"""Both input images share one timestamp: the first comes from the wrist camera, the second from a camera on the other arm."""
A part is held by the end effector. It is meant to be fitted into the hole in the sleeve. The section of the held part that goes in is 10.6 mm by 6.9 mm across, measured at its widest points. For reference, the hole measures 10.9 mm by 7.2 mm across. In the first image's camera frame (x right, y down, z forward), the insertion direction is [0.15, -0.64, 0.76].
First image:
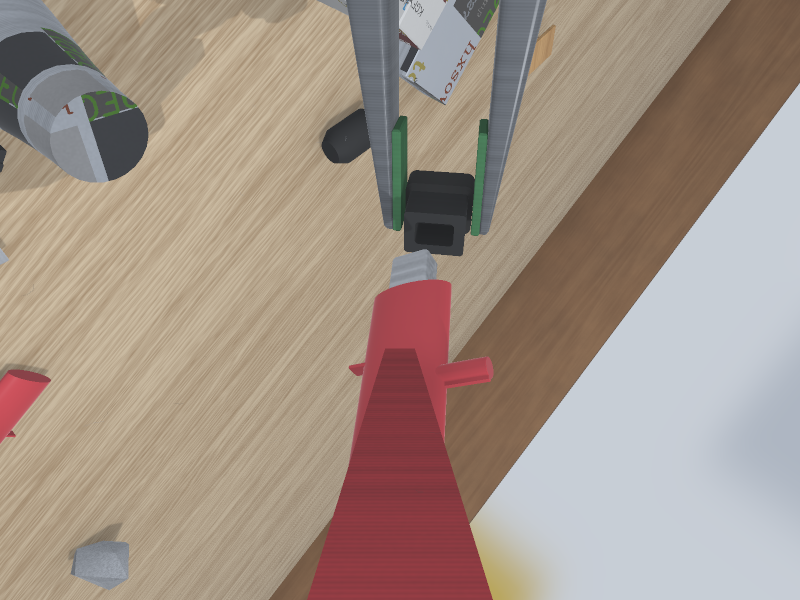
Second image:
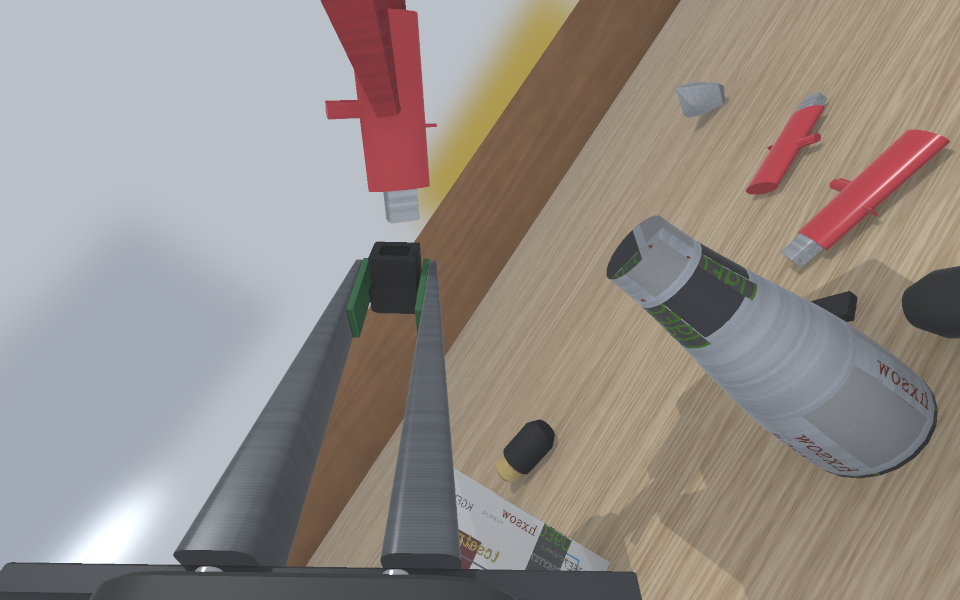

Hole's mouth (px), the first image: (434, 234)
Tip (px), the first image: (415, 261)
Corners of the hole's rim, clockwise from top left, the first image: (414, 221), (454, 225), (452, 246), (414, 243)
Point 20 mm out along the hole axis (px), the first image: (426, 277)
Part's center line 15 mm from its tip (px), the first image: (410, 306)
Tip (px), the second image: (402, 220)
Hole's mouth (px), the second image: (394, 250)
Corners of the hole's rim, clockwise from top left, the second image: (381, 245), (411, 246), (408, 256), (377, 255)
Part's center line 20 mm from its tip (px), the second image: (397, 161)
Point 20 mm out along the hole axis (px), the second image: (389, 199)
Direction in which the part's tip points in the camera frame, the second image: [0.03, 0.92, 0.38]
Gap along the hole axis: 11.7 mm
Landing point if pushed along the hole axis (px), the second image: (405, 249)
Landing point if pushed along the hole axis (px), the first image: (420, 237)

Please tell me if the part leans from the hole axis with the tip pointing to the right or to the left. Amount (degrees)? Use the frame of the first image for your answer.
Left, 4 degrees

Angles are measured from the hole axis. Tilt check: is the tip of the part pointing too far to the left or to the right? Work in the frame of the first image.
left

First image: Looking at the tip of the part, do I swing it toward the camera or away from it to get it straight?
Away

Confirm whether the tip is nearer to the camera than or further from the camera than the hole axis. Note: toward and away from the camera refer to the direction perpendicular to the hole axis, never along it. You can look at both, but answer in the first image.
Further

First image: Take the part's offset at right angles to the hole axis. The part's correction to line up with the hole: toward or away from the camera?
Toward

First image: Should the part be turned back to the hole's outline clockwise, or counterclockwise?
clockwise

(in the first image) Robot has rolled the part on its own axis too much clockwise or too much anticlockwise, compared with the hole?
anticlockwise

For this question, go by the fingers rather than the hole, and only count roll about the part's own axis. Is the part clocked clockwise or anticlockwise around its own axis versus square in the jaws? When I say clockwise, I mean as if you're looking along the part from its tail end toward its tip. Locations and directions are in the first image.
Anticlockwise

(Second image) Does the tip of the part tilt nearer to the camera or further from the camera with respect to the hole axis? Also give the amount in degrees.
Nearer, 13 degrees
